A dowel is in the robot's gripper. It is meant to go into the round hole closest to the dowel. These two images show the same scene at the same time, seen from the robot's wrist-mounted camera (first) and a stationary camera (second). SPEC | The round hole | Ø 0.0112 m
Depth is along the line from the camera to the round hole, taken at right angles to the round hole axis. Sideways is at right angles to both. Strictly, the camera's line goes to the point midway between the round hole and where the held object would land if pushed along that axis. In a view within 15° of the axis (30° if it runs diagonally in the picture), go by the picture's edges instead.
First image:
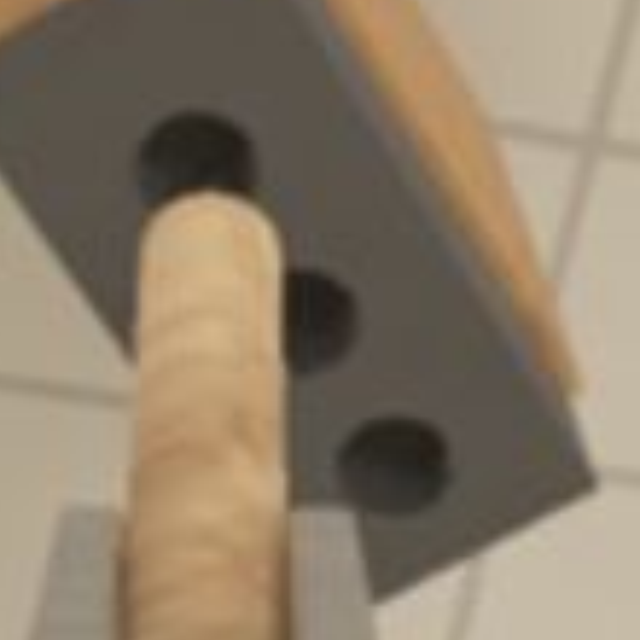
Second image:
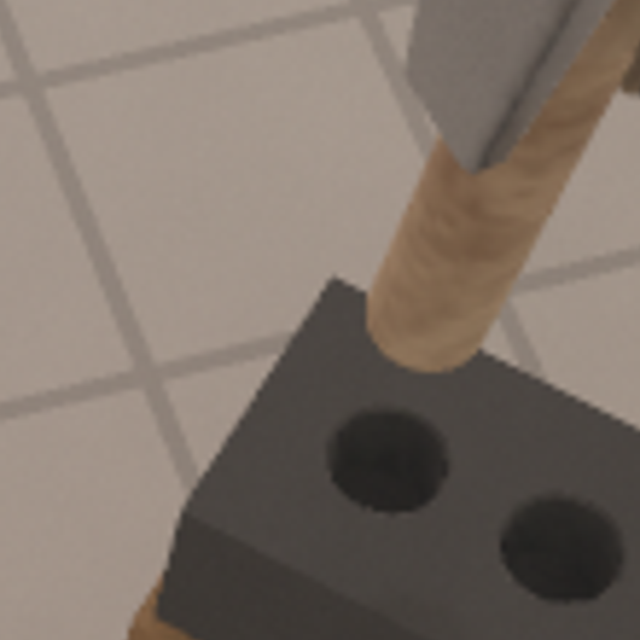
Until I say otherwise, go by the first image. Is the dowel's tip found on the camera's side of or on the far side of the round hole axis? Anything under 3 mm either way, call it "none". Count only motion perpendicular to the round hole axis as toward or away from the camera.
none

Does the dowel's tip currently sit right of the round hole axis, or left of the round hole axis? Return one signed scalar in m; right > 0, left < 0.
0.0006

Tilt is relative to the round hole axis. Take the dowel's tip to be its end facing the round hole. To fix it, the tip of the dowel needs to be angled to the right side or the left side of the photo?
It needs to be angled to the left side.

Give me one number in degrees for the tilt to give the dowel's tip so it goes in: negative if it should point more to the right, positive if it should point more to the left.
+3°

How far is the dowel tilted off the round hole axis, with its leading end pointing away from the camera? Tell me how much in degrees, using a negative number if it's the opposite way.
-6
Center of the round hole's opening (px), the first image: (196, 172)
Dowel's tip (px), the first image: (210, 254)
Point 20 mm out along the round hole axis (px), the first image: (203, 269)
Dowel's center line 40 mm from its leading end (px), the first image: (204, 568)
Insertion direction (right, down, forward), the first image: [-0.05, -0.41, 0.91]
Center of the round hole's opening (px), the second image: (388, 459)
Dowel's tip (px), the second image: (426, 315)
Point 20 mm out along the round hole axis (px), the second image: (431, 340)
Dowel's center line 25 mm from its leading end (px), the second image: (495, 174)
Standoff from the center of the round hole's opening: 0.0211 m
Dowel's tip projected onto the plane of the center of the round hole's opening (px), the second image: (382, 442)
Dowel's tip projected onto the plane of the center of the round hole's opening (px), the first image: (201, 152)
